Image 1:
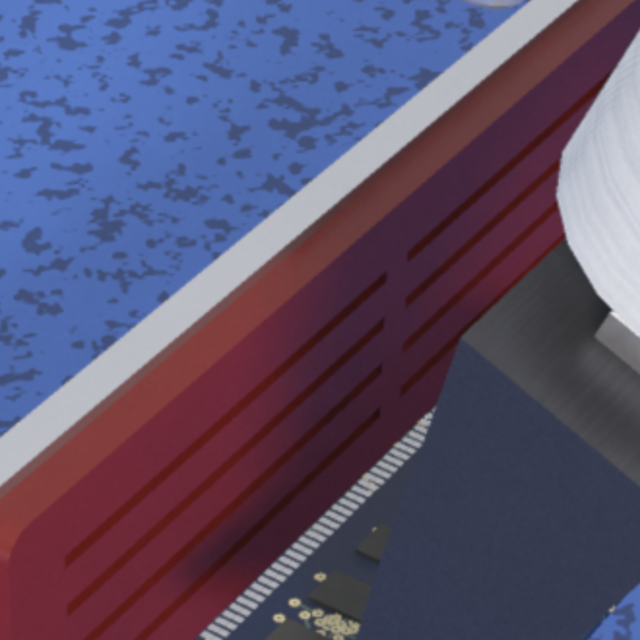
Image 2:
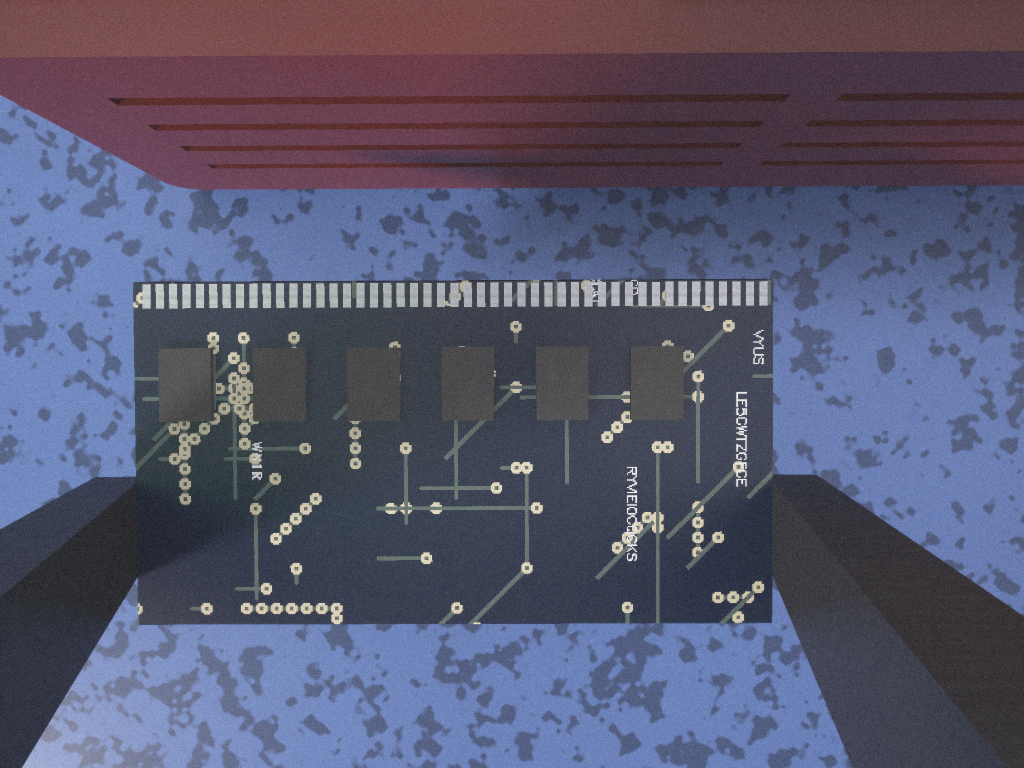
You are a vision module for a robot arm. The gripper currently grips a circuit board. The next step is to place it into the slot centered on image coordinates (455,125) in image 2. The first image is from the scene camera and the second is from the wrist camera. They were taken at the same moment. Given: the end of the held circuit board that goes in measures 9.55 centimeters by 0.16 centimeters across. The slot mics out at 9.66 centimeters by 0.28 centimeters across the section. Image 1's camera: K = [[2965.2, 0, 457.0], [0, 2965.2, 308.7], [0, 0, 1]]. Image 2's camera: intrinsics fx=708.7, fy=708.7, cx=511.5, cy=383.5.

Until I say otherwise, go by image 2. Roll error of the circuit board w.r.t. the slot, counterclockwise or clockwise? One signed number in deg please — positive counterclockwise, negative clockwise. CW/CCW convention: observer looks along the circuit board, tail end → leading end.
0
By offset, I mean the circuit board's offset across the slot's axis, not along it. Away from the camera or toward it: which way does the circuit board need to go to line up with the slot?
away
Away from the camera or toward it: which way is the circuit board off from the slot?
toward
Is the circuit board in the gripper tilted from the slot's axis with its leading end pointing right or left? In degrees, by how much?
0°
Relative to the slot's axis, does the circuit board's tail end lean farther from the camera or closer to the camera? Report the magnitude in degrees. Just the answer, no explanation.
0°
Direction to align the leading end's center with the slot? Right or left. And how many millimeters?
Right, 0.6 mm
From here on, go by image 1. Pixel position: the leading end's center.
(356, 484)
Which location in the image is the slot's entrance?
(235, 457)
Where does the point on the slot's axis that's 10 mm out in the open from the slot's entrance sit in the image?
(282, 478)
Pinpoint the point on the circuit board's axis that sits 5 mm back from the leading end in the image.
(380, 495)
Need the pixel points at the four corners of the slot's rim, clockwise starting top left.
(71, 600), (380, 319), (380, 331), (72, 613)
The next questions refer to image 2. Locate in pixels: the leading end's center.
(452, 280)
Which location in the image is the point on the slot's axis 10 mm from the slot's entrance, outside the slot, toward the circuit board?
(456, 189)
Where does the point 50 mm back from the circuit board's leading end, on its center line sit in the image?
(454, 611)
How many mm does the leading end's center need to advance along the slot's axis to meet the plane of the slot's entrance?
25.2 mm
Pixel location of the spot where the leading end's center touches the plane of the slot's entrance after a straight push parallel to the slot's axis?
(451, 111)
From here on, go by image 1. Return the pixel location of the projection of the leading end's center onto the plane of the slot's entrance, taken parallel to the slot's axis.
(235, 430)
